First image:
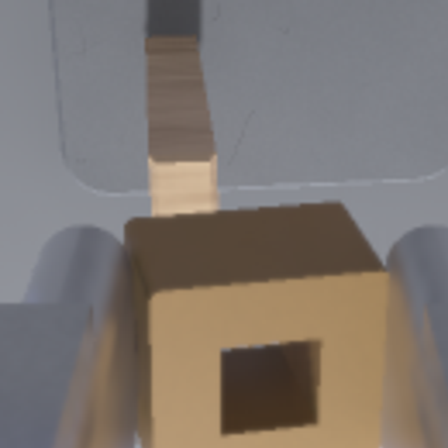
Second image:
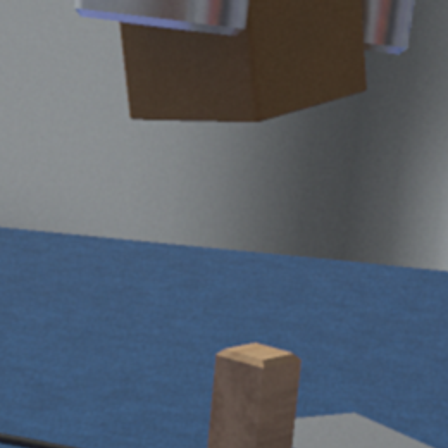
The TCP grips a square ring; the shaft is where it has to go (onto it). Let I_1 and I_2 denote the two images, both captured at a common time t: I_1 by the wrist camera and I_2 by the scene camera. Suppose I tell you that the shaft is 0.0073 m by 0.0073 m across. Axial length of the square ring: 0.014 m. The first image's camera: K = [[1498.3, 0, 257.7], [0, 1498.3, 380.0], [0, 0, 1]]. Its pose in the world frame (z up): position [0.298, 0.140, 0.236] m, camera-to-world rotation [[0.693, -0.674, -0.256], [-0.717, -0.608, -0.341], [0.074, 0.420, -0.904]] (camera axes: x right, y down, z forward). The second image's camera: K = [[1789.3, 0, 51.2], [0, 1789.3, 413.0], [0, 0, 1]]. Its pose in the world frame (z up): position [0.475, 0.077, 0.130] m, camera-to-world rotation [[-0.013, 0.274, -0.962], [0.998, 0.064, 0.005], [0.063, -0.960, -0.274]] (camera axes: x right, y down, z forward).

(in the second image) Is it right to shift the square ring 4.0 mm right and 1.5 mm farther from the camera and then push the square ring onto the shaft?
No. Swing the square ring's back end 11 deg right and 3 deg farther from the camera, pivoting on its leading end. Then make that move, and guide it straight on.
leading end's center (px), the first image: [234, 308]
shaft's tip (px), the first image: [184, 188]
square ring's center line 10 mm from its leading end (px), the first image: [259, 362]
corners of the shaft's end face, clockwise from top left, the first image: [155, 163], [210, 161], [212, 213], [158, 215]
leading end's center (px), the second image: [248, 105]
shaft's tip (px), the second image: [259, 351]
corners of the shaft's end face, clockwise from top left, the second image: [225, 349], [255, 343], [293, 353], [262, 359]
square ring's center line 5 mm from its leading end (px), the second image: [244, 61]
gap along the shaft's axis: 29.2 mm
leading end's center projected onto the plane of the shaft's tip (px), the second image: [225, 350]
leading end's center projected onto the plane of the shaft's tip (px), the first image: [218, 207]
